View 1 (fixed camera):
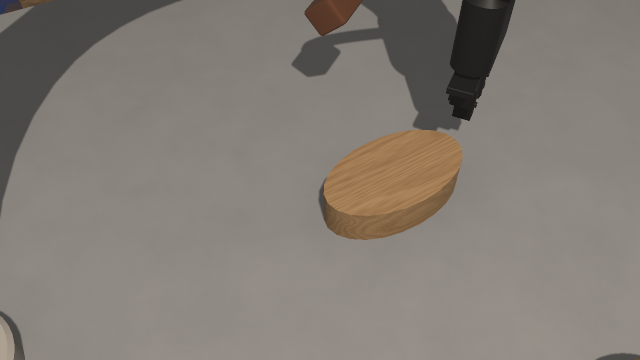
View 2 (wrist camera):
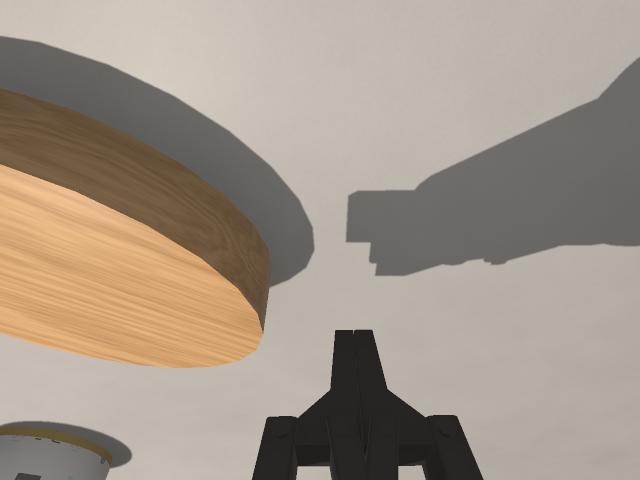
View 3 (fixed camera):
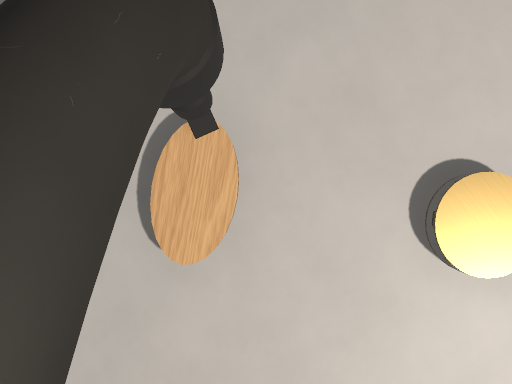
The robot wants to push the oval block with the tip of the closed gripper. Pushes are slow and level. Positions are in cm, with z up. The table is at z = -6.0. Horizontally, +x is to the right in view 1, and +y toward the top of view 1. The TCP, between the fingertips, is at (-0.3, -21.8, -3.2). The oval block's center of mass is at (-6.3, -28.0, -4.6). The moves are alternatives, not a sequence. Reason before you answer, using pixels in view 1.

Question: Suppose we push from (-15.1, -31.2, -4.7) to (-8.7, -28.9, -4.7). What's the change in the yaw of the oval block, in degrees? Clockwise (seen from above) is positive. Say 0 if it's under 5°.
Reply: Center of mass: (393, 182)
Path: (276, 216) to (362, 192)
The line of the push goes through the center of mass.
That leaves almost no lever to turn it.
Answer: 0

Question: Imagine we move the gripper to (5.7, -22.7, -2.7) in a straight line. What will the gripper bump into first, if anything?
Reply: Path of the gripper's tip: (462, 114) to (539, 117)
Height above the table: 2.8 cm to 3.3 cm
Nothing is in the way.
Answer: Nothing

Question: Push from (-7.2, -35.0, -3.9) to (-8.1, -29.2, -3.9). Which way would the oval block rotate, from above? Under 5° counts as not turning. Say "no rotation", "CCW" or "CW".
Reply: Center of mass: (393, 182)
Path: (390, 252) to (371, 188)
Looking along the push, its line passes 1.9 cm left of the center of mass.
Pushing on the left turns it clockwise.
Answer: CW

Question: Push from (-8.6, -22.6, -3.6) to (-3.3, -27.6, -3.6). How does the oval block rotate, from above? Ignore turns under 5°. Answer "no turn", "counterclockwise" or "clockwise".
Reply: Center of mass: (393, 182)
Path: (361, 124) to (434, 170)
Looking along the push, its line passes 2.4 cm left of the center of mass.
Pushing on the left turns it clockwise.
Answer: clockwise

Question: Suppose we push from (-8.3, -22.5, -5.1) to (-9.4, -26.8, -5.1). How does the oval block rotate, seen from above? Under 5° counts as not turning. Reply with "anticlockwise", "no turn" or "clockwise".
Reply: Center of mass: (393, 182)
Path: (363, 137) to (351, 175)
Looking along the push, its line passes 3.3 cm right of the center of mass.
Pushing on the right turns it counterclockwise.
Answer: anticlockwise

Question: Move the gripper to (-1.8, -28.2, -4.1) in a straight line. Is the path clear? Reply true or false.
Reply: Path of the gripper's tip: (462, 114) to (454, 180)
Height above the table: 2.8 cm to 1.9 cm
After 2.4 cm, a finger hits the oval block at (449, 136).
Answer: false
